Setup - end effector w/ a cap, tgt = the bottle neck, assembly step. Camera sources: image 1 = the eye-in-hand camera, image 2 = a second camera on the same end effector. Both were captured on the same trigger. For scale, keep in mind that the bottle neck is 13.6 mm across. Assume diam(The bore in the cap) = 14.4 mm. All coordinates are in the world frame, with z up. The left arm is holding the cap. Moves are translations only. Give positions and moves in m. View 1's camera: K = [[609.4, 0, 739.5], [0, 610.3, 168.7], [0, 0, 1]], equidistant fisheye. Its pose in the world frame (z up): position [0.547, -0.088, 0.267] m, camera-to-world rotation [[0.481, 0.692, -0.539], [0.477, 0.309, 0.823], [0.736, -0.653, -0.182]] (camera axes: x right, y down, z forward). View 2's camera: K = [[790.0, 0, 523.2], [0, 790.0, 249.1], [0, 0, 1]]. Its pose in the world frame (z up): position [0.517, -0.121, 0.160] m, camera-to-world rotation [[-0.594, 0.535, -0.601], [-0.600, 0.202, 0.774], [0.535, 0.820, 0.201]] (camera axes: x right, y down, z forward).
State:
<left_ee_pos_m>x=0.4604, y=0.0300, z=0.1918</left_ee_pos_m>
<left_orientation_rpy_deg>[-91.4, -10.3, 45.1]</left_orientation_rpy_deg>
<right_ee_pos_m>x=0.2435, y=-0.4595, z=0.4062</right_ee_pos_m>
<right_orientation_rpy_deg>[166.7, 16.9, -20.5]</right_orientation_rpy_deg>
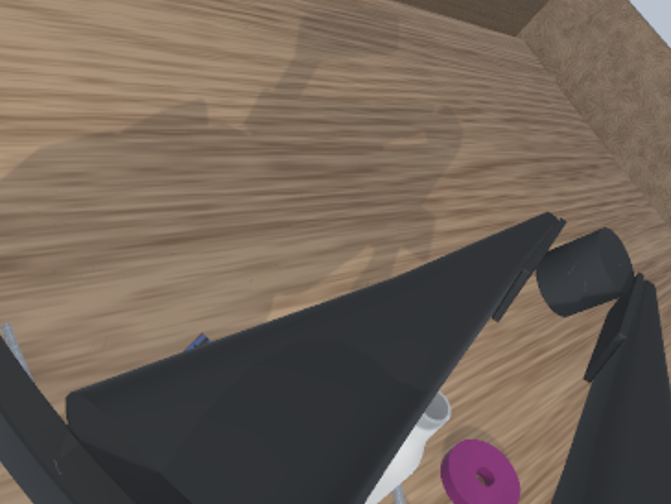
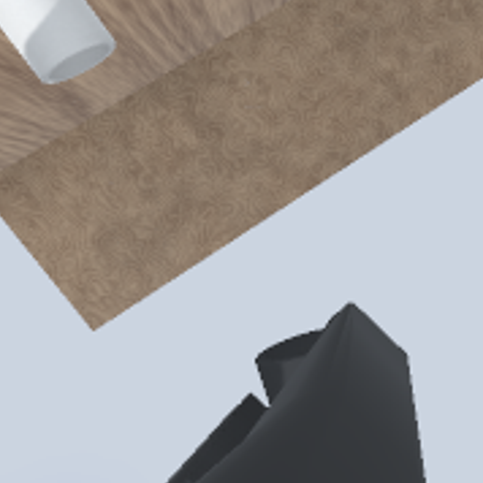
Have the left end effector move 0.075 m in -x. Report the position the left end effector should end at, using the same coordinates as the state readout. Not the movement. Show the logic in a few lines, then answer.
Now at x=0.4604, y=0.0300, z=0.1918
Move by x=-0.0750, y=0.0000, z=0.0000
x: 0.4604 - 0.0750 = 0.3854
y: 0.0300 + 0.0000 = 0.0300
z: 0.1918 + 0.0000 = 0.1918
Final answer: x=0.3854, y=0.0300, z=0.1918
